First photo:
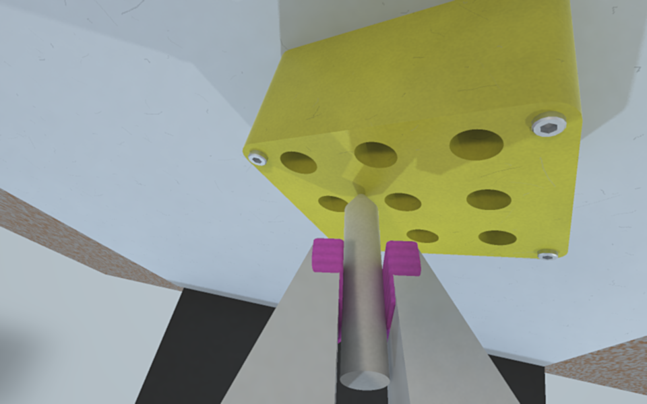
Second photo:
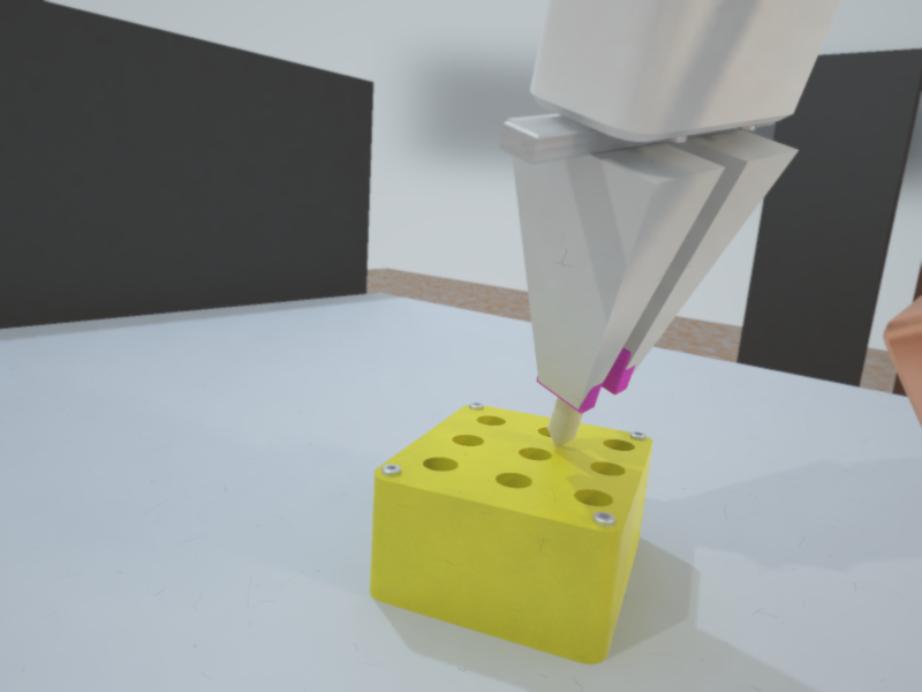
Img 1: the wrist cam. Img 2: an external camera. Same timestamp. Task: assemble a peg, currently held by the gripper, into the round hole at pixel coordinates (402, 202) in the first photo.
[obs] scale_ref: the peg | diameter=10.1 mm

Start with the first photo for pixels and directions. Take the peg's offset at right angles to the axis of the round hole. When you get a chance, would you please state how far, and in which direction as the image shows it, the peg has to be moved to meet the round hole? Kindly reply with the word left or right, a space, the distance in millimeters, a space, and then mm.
right 12.8 mm
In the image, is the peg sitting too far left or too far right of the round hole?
Left
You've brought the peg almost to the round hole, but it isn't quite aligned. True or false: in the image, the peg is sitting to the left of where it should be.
True
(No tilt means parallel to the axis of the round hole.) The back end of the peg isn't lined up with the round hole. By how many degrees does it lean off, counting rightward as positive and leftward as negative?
+10°
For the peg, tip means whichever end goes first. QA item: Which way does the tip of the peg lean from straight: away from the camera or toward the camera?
The tip leans 19° away from the camera.
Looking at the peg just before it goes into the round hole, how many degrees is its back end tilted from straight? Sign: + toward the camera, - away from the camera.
+19°
